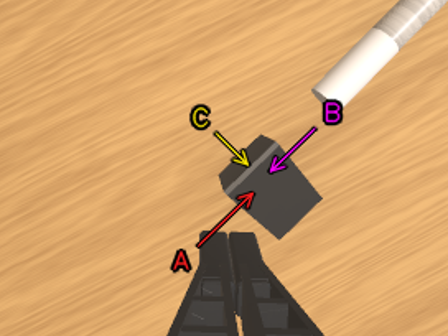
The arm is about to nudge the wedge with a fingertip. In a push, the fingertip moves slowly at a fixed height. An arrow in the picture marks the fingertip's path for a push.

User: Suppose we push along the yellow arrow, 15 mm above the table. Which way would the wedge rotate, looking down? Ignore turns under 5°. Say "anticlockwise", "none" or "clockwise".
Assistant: none
